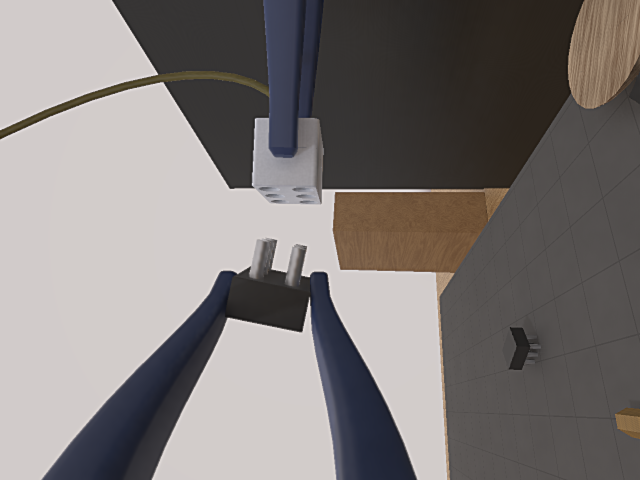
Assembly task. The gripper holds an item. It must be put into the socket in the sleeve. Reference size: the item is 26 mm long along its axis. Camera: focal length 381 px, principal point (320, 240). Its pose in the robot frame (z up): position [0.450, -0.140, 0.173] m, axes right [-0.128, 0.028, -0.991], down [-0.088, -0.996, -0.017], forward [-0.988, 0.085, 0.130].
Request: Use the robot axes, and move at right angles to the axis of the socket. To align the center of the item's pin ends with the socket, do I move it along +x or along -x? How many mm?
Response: -x, 8 mm

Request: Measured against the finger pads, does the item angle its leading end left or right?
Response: Right
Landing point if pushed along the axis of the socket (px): (286, 192)

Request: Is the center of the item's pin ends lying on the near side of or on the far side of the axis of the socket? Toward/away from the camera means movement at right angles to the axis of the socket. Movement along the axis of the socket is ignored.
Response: Near side

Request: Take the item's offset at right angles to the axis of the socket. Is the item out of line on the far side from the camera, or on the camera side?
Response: On the camera side, 8 mm.
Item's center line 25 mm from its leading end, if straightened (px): (281, 313)
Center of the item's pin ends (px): (284, 243)

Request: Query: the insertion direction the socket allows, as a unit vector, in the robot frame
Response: [0.00, 1.00, 0.00]

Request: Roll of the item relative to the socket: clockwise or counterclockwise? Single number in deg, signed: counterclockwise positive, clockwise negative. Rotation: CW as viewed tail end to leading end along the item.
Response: -5

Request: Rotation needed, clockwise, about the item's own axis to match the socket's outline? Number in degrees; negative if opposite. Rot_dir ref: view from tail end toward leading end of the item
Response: -5

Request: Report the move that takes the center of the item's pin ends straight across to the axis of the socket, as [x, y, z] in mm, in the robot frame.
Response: [-7.7, 0.0, 0.0]

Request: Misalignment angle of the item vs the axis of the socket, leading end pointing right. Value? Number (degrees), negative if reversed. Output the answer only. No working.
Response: 10

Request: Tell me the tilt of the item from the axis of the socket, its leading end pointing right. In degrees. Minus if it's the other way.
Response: 10
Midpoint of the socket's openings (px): (290, 196)

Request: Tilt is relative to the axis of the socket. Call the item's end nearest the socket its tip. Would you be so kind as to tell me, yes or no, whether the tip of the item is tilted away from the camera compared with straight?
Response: No

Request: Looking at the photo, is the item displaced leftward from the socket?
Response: Yes

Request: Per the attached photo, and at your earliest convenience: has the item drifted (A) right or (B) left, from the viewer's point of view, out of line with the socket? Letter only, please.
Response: B

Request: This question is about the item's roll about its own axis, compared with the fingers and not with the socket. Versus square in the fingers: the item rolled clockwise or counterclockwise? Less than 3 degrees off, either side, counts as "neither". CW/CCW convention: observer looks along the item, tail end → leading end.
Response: neither
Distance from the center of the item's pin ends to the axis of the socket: 8 mm
